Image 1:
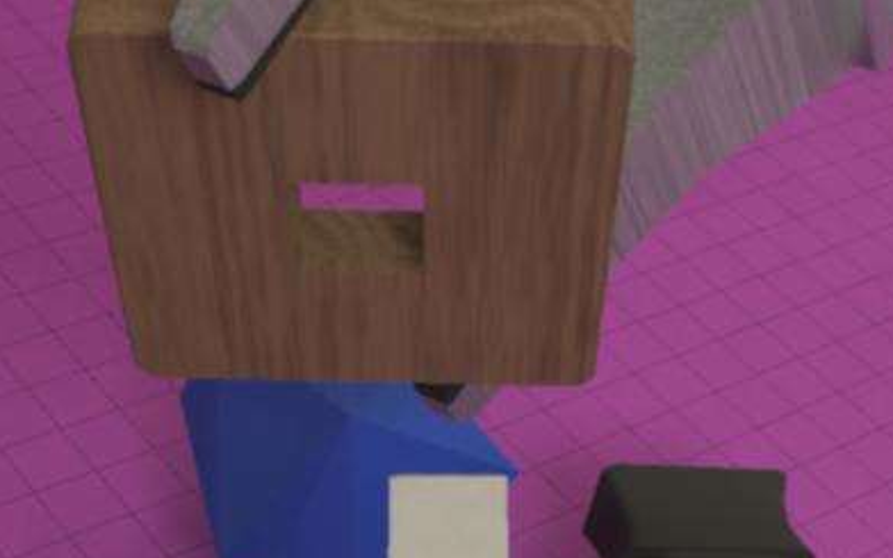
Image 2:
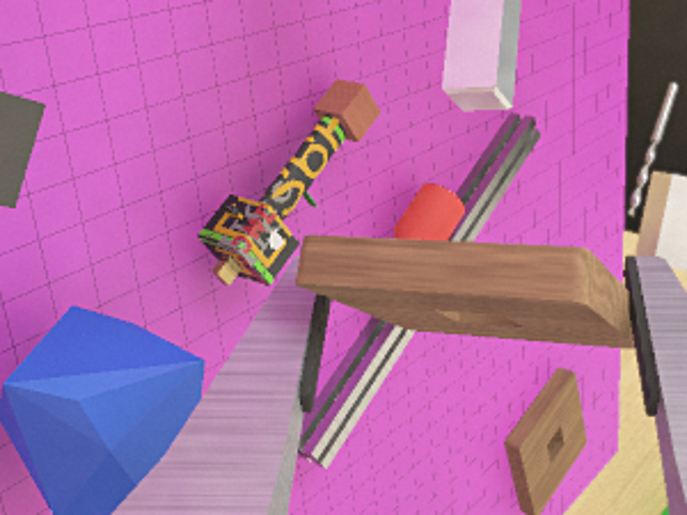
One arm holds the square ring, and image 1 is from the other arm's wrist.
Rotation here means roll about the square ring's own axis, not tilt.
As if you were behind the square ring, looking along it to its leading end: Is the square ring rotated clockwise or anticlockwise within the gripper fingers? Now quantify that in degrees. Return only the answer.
19° anticlockwise
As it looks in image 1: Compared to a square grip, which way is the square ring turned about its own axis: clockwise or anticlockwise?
Clockwise
